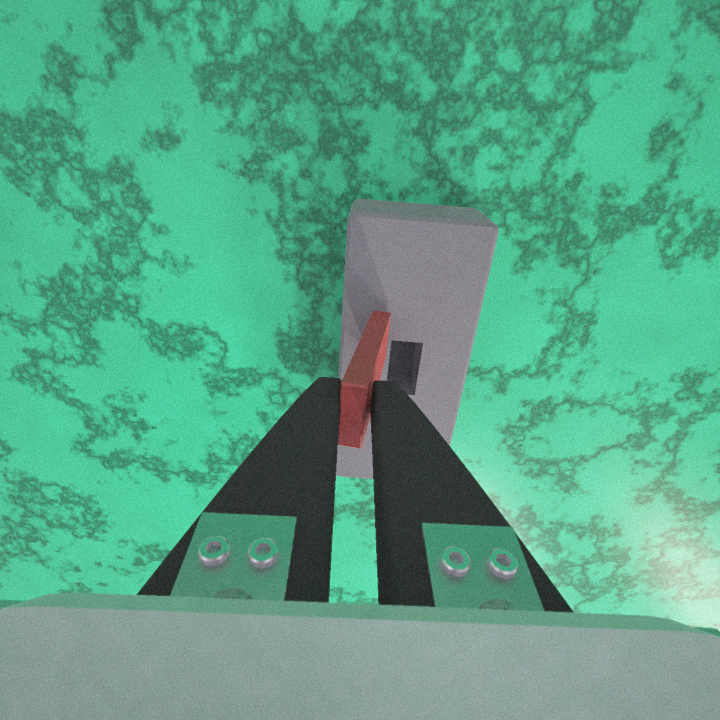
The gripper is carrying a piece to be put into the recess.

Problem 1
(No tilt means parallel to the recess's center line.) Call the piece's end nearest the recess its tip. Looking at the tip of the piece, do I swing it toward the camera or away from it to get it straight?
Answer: Toward
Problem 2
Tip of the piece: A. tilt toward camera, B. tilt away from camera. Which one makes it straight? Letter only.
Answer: A
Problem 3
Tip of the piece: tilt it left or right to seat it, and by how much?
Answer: Left by 7°
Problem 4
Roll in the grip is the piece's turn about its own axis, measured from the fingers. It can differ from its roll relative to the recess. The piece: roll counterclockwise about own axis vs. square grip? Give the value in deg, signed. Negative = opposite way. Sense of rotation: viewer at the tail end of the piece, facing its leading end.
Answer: 0
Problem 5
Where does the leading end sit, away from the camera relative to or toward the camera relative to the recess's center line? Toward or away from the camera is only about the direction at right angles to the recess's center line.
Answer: toward
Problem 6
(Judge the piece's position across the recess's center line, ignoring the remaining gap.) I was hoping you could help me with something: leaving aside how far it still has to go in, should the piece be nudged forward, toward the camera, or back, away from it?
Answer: back
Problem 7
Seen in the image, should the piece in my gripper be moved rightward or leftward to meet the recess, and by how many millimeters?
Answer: Rightward, 8.9 mm
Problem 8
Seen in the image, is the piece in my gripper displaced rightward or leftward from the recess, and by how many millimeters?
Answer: Leftward, 8.9 mm
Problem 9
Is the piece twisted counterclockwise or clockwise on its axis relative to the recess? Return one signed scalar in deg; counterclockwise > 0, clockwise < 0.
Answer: 0
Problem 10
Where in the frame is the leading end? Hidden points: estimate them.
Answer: (379, 334)
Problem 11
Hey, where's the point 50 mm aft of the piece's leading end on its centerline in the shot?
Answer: (360, 390)
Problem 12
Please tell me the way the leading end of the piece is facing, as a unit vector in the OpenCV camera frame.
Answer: [0.16, -0.40, 0.90]
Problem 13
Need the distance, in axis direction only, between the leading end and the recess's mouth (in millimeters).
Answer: 1.3 mm
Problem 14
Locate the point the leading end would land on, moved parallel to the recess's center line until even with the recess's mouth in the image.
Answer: (379, 333)
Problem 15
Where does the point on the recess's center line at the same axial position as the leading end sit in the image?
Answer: (403, 370)
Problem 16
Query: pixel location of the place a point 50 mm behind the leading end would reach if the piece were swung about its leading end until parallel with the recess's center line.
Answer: (381, 403)
